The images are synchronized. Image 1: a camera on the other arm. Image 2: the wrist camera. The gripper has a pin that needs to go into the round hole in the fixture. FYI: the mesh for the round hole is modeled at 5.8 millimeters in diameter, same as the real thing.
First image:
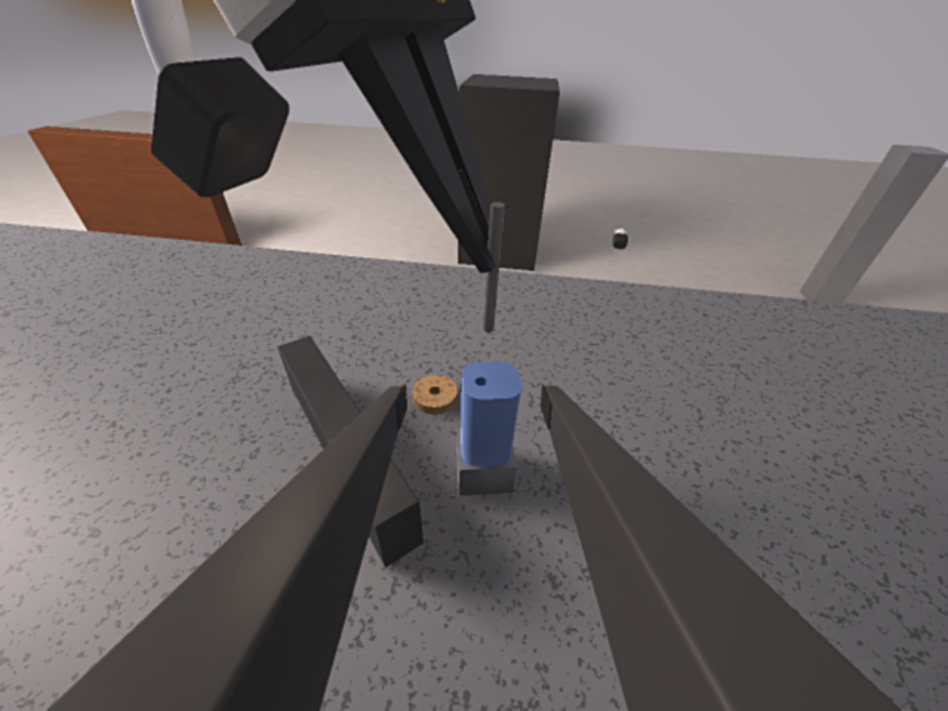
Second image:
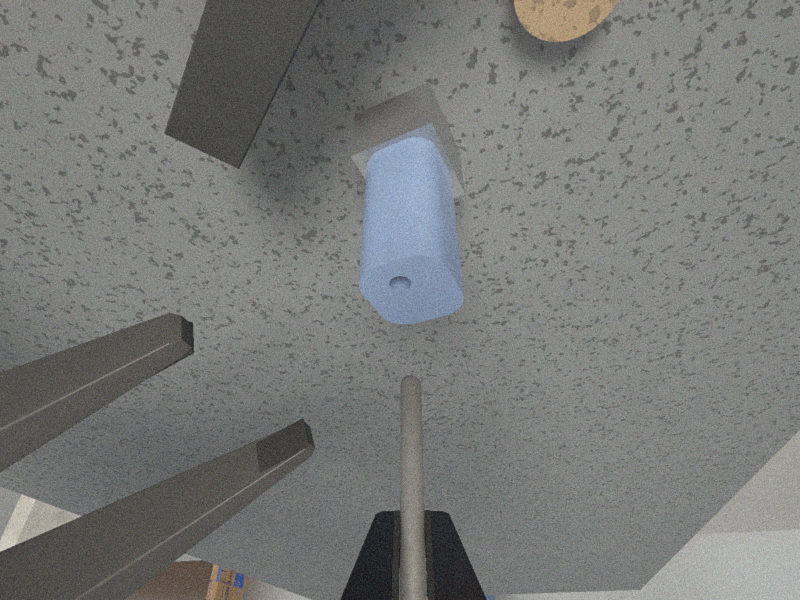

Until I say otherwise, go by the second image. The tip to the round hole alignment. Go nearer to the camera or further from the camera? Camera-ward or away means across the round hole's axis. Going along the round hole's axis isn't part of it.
nearer
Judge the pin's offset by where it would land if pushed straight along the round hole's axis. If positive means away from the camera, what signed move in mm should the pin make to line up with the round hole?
-1.0 mm
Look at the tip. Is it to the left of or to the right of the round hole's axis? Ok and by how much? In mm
2.4 mm right
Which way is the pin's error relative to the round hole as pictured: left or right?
Right
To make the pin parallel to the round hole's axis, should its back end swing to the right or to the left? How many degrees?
0.2 deg right
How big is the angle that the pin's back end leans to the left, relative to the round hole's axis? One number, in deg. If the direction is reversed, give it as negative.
+0.2
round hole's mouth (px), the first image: (481, 381)
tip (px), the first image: (488, 331)
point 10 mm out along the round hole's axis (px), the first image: (482, 365)
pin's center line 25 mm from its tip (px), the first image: (492, 278)
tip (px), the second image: (410, 376)
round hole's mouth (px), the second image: (400, 283)
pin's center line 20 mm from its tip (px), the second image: (411, 463)
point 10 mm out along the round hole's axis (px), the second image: (400, 314)
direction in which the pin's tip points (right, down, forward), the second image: [0.00, -0.79, 0.61]
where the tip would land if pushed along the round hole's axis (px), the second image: (409, 286)
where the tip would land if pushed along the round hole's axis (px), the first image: (484, 378)
